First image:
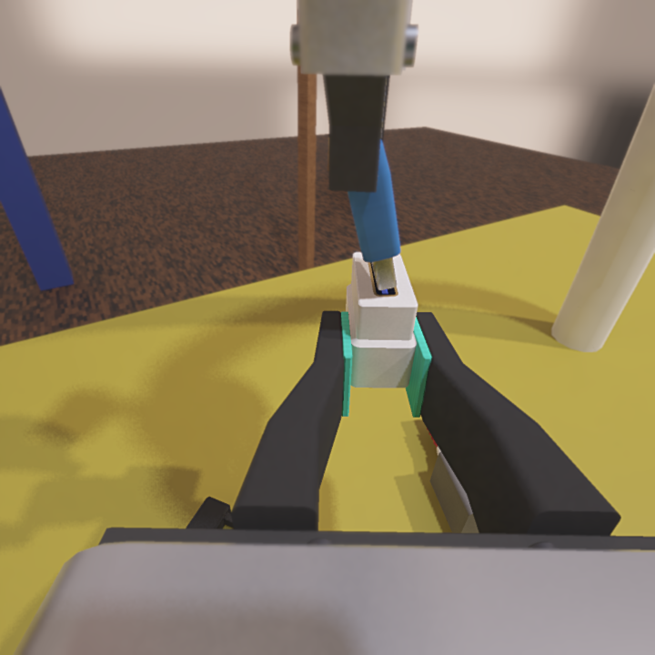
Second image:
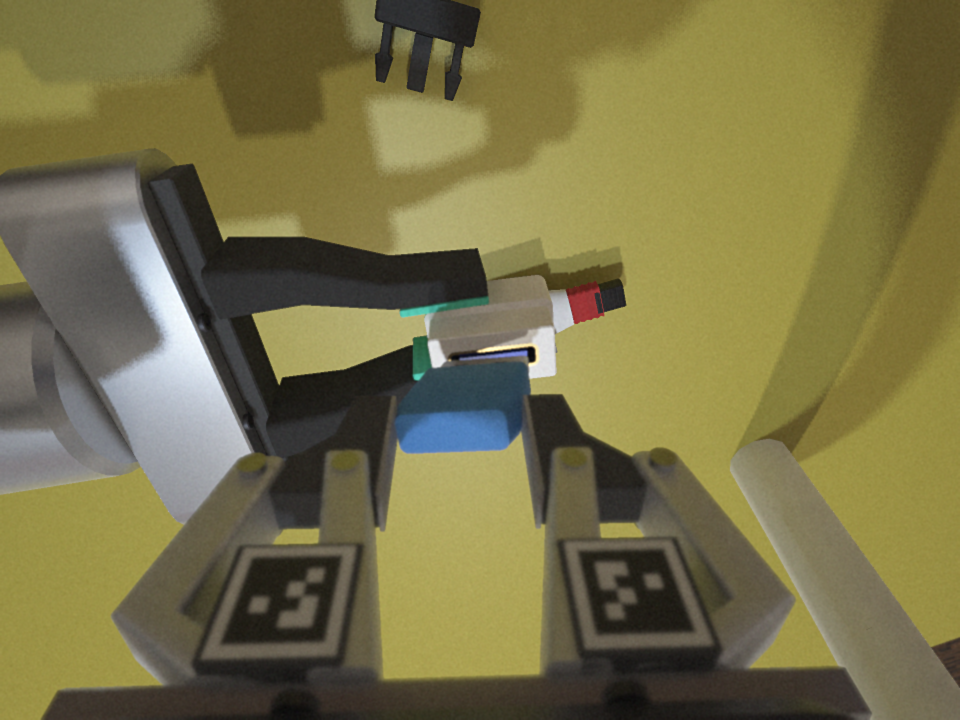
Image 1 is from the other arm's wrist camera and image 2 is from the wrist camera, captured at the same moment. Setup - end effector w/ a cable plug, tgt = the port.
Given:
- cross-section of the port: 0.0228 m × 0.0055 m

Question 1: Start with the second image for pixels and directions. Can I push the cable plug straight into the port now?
No. Tilt the cable plug's rear end 12° to the right and 15° further from the camera, pivoting on its tip. Twist it 3° clockwise, as seen from its rear end. Move the cable plug 2.3 mm to the right and 0.8 mm further from the camera. Then slide it straight in.

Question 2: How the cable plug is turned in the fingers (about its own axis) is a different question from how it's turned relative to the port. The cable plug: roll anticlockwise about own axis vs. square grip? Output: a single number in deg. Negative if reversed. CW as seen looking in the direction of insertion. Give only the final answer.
8
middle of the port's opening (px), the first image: (381, 275)
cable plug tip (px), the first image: (381, 263)
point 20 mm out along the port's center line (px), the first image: (388, 210)
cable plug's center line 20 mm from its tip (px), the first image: (369, 202)
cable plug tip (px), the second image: (485, 367)
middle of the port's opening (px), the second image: (493, 358)
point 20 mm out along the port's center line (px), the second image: (498, 404)
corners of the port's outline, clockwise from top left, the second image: (449, 355), (535, 345), (536, 362), (452, 372)
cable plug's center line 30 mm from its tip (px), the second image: (459, 416)
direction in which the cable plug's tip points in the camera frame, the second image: [0.19, -0.32, 0.93]
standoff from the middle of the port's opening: 5.1 mm
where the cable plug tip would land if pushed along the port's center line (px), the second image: (484, 357)
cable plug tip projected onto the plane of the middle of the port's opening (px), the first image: (379, 279)

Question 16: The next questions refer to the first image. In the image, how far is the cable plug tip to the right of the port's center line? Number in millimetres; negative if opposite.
-0.5
